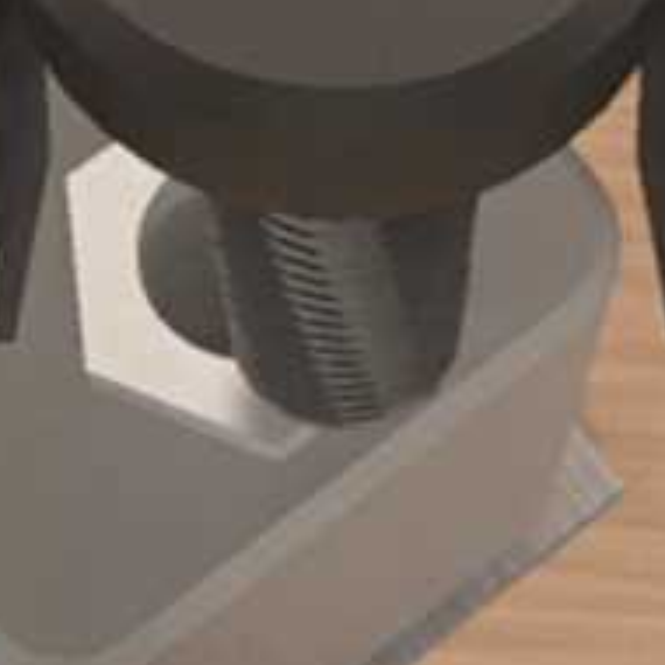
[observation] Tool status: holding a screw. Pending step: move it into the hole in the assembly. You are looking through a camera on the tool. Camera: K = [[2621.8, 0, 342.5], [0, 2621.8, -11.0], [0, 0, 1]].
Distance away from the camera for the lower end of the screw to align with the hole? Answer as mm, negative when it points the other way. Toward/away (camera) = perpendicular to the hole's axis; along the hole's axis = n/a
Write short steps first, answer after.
Bottom at (342, 319), hole at (251, 248)
Gap along the axis ≈ 9.6 mm
Pushed straight in, it lands at (342, 360)
Its miss has a component of 116.2 px toward the camera
Scale that way ≈ 13.69 px/mm
Offset = 116.2 / 13.69 = 8.5 mm
Answer: 8.5
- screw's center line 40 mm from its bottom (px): (342, 90)
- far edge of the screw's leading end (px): (336, 215)
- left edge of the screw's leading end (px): (233, 325)
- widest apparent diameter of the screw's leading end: 219 px
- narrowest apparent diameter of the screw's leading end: 209 px
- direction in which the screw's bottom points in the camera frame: [0.00, 0.41, 0.91]
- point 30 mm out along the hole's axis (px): (235, 88)
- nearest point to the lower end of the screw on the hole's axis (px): (247, 203)
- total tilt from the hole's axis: 0°
